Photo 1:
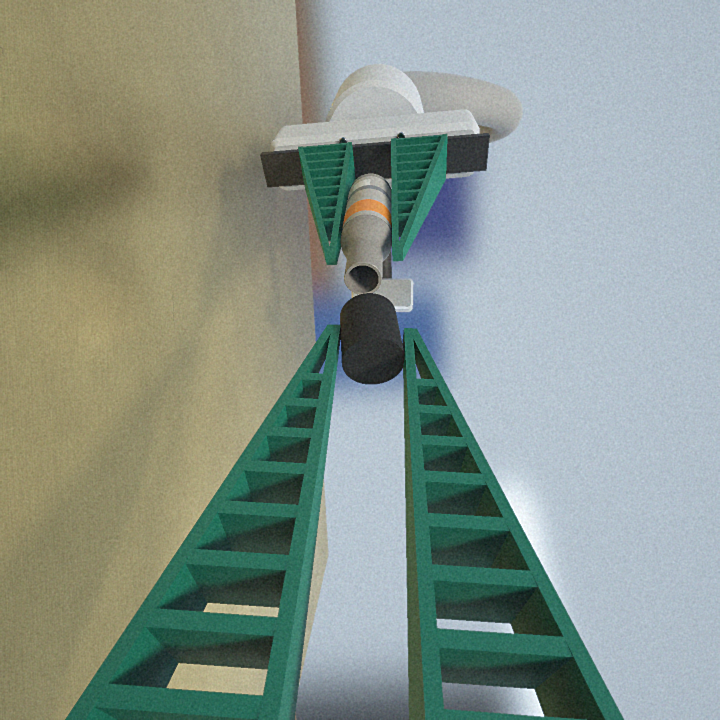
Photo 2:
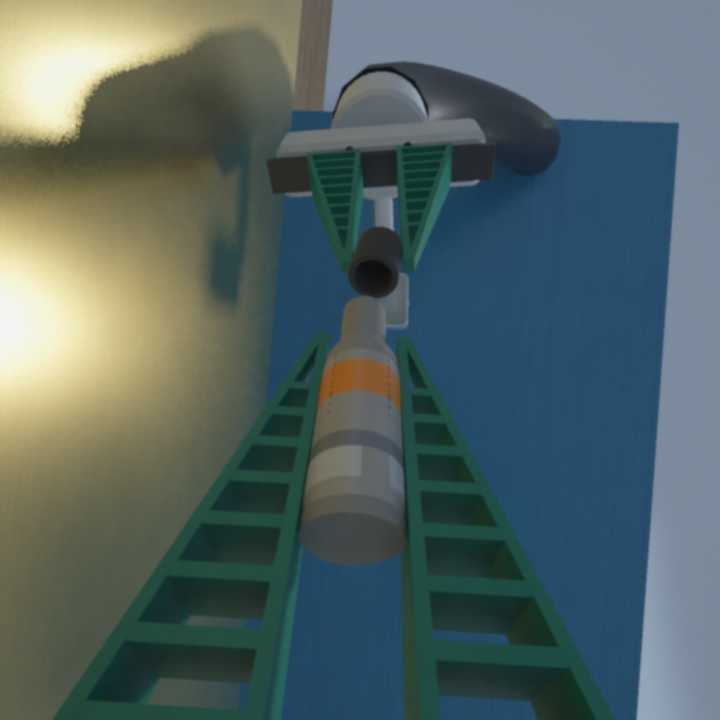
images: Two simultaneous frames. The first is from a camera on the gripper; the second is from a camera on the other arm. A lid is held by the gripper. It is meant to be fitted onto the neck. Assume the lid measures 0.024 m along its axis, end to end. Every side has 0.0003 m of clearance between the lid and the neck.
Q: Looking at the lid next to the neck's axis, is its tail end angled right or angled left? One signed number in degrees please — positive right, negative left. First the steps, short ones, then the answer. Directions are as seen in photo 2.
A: Leading end at (373, 277)
20 mm back along its center line: (379, 252)
If it were straight, that would be at (373, 253)
The difference has a component of 5.3 px right
At about 2.39 px/mm, that's 5.3 / 2.39 = 2.2 mm
Its tail end leans asin(2.2 / 20) = 6° that way, so its leading end points left
=> 6
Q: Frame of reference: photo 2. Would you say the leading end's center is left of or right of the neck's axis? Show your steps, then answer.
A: Leading end at (373, 277), neck at (364, 313)
Gap along the axis ≈ 21.5 mm
Pushed straight on, it lands at (372, 309)
Its miss has a component of 7.5 px right
Scale that way ≈ 2.86 px/mm
Offset = 7.5 / 2.86 = 2.6 mm
=> Right
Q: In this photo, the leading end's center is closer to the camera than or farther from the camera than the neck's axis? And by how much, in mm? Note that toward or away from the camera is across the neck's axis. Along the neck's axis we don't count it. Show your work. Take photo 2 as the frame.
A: Leading end at (373, 277), neck at (364, 313)
Gap along the axis ≈ 21.5 mm
Pushed straight on, it lands at (372, 309)
Its miss has a component of 4.6 px closer to the camera
Scale that way ≈ 2.38 px/mm
Offset = 4.6 / 2.38 = 1.9 mm
=> 1.9 mm closer
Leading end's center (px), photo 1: (367, 316)
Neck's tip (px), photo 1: (363, 279)
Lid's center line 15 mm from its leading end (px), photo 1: (371, 344)
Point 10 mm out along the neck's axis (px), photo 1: (361, 293)
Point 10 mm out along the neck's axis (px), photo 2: (365, 298)
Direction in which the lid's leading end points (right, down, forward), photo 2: [-0.15, 0.67, -0.73]
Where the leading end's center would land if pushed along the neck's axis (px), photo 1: (370, 283)
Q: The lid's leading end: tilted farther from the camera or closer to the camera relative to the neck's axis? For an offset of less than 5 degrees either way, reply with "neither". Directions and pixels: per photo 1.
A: neither
